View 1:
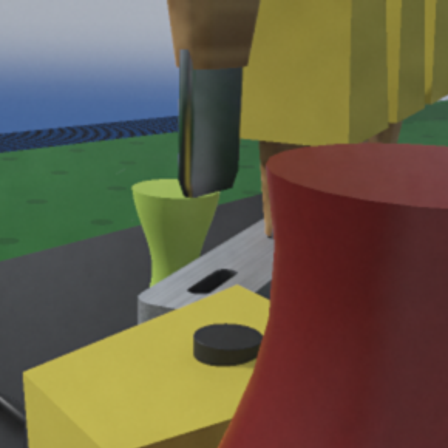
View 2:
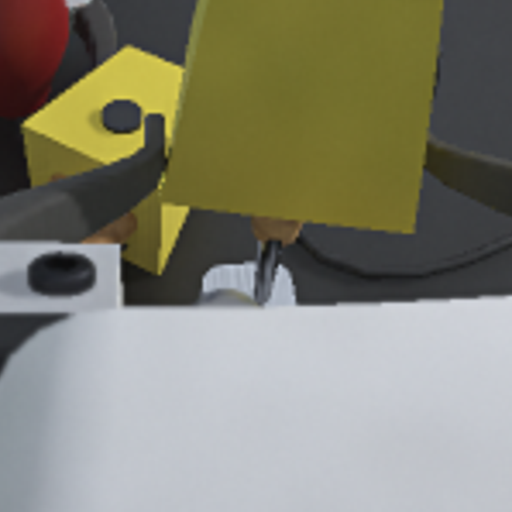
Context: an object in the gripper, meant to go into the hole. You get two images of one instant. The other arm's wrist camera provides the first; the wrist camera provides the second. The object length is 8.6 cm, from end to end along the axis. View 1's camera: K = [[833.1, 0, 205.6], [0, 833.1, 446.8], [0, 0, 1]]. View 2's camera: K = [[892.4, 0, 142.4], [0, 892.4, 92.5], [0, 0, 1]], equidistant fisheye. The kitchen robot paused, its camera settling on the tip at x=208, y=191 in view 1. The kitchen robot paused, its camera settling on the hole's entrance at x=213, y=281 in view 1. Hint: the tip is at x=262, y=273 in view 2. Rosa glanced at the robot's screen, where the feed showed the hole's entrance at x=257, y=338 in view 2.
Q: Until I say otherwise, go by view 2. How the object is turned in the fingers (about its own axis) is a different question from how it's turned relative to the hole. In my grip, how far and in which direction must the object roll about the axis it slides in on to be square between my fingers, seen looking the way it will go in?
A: 9° counterclockwise

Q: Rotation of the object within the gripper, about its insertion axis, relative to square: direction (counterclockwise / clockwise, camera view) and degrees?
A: clockwise, 9°

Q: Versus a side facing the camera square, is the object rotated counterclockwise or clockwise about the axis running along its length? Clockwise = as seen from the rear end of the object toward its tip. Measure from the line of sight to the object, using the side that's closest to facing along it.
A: counterclockwise

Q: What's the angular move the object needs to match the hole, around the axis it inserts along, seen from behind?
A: 13 degrees counterclockwise

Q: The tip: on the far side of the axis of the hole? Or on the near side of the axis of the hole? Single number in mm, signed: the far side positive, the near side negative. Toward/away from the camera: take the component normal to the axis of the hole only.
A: 4

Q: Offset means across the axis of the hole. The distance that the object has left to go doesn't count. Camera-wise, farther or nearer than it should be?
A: Farther

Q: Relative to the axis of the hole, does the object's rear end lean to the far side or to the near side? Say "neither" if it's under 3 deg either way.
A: neither

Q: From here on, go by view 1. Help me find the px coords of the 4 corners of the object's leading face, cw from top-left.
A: x=180, y=196, x=223, y=185, x=234, y=187, x=192, y=198

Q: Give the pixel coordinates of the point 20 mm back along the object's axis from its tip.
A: x=212, y=78

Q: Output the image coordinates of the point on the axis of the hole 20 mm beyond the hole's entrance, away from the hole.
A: x=216, y=182

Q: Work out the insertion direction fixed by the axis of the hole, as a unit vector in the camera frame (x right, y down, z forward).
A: [-0.03, 0.87, 0.49]

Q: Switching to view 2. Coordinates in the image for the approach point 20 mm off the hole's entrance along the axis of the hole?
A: x=268, y=292

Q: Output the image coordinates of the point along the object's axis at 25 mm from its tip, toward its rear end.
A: x=278, y=199

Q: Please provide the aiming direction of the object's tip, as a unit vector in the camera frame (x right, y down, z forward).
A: [0.00, 0.67, 0.74]

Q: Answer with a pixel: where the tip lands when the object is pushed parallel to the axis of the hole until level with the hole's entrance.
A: x=253, y=319

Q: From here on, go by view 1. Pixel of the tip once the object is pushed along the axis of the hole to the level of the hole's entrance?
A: x=205, y=287
